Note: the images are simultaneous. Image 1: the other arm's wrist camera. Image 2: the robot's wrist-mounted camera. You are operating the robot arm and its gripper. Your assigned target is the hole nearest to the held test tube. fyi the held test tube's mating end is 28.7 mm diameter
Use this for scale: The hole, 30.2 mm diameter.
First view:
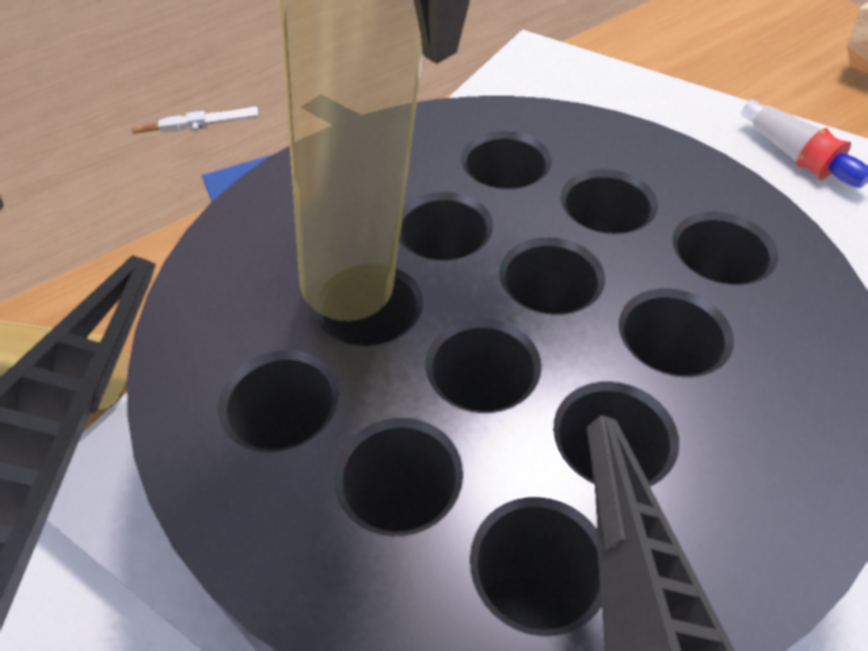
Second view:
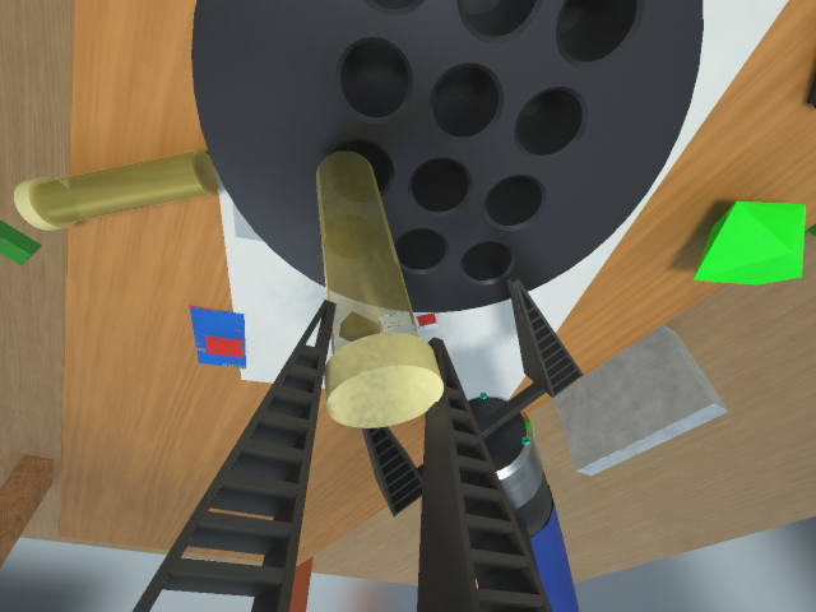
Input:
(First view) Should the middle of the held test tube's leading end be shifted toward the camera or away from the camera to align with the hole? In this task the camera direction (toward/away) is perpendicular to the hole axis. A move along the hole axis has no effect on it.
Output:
Toward

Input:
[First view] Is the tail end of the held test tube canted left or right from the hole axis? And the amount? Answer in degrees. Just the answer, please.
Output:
Right, 7 deg

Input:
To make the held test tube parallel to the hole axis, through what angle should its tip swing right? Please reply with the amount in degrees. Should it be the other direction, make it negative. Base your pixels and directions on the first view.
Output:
+7

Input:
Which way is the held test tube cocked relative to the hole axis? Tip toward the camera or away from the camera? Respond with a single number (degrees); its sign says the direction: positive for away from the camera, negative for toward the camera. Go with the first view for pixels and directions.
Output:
+9
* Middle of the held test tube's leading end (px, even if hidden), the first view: (346, 282)
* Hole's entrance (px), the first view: (369, 303)
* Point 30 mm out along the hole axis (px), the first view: (359, 235)
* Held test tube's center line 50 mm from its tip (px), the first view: (349, 171)
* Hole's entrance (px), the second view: (360, 172)
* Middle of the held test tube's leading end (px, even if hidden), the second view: (345, 177)
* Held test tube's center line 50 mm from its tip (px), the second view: (356, 239)
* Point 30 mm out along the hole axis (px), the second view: (356, 202)
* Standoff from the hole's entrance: 6 mm
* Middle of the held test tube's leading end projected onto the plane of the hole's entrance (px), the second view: (346, 171)
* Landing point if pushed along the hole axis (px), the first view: (349, 296)

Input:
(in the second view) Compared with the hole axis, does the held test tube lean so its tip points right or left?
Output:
Left

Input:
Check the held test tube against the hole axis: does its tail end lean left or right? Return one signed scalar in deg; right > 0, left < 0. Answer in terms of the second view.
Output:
+11
